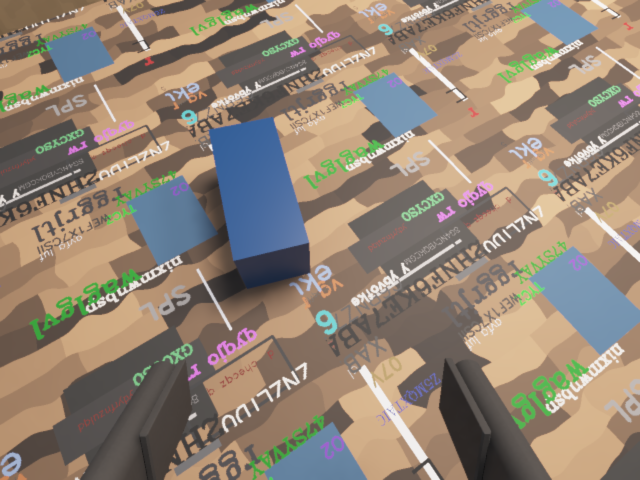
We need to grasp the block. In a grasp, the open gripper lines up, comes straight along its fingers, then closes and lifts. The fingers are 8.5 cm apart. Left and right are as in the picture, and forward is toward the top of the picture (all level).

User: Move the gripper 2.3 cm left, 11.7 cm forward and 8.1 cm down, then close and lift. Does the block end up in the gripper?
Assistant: Yes.

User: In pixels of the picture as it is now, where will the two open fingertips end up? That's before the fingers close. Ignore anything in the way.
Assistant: (217, 207) and (347, 206)

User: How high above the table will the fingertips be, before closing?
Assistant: 3.6 cm
